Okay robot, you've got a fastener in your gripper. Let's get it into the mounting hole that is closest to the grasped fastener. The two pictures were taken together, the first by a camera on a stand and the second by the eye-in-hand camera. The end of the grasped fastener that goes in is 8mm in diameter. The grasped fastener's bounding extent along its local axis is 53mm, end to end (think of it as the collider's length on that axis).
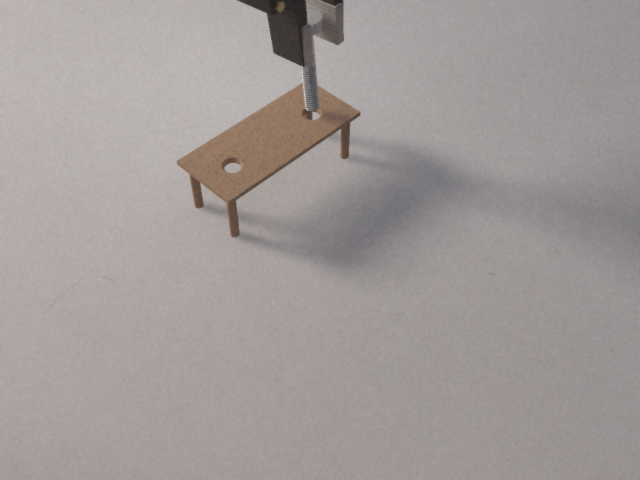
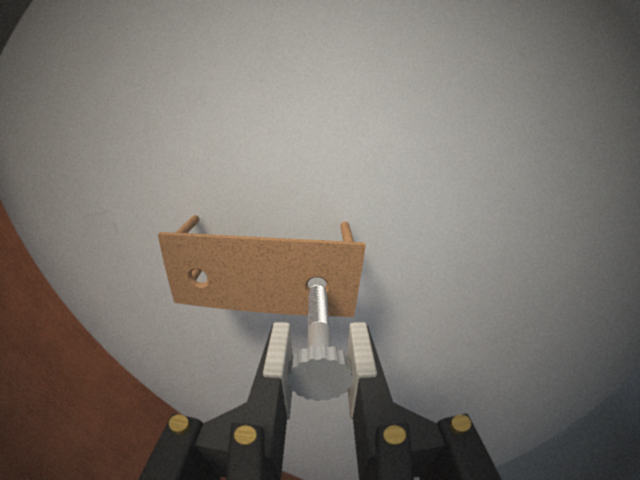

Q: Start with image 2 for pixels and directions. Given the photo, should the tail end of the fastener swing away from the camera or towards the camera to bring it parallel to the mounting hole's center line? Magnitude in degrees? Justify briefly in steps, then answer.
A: If it were straight, the fastener would be seen about 37° from end-on
It's seen about 30° from end-on
Its tail end leans 37 - 30 = 7° towards the camera, so its leading end points away from the camera
Final answer: Away, 7 deg
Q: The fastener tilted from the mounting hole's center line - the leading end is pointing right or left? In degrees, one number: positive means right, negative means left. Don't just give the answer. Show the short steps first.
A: Leading end at (317, 291)
50 mm back along its center line: (320, 374)
If it were straight, that would be at (317, 386)
The difference has a component of 2.5 px right
At about 3.34 px/mm, that's 2.5 / 3.34 = 0.7 mm
Its tail end leans asin(0.7 / 50) = 1° that way, so its leading end points left
Final answer: -1
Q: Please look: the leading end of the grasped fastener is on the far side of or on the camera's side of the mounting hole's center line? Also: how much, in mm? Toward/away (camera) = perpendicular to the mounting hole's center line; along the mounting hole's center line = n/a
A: 0.0 mm
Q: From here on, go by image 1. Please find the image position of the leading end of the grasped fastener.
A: (312, 107)
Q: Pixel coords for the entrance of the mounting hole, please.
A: (312, 113)
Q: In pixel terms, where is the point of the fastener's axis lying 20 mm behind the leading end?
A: (309, 75)
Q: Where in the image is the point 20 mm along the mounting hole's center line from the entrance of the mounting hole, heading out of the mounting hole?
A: (312, 83)
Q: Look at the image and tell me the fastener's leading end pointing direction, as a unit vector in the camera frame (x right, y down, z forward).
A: [0.07, 0.72, 0.69]
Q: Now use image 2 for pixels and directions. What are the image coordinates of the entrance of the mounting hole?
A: (317, 286)
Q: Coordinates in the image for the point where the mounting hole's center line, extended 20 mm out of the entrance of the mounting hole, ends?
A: (316, 315)
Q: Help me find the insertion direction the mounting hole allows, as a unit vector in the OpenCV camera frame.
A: [-0.01, -0.44, 0.90]
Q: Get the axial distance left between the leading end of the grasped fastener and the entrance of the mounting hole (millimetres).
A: 3.9 mm
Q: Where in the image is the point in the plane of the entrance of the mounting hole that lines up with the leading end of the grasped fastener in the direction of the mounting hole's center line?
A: (317, 286)
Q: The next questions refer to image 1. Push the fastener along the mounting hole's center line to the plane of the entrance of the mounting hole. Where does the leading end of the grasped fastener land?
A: (312, 112)
